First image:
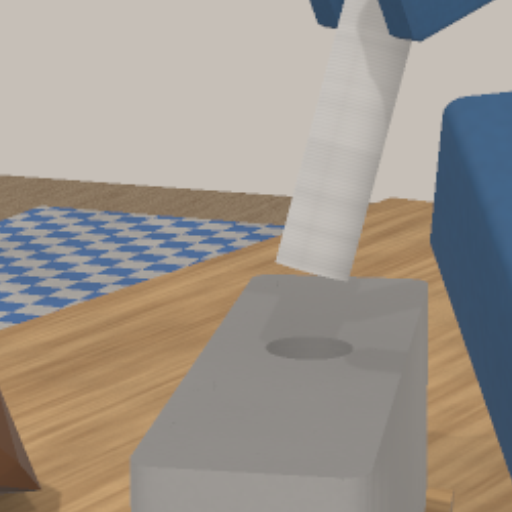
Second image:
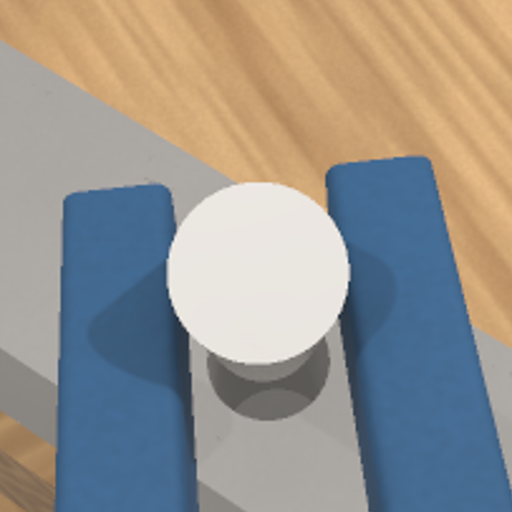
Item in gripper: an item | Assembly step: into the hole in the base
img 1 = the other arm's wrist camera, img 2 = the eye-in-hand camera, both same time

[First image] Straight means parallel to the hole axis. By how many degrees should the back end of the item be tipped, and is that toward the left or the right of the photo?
15°, toward the left.

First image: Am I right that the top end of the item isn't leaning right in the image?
No

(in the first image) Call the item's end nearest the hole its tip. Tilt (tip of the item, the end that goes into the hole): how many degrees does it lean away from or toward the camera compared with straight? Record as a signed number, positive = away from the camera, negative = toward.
-10°

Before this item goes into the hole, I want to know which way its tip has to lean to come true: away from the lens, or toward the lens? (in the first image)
Away from the lens

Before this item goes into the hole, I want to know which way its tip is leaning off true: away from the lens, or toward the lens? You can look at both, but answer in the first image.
Toward the lens
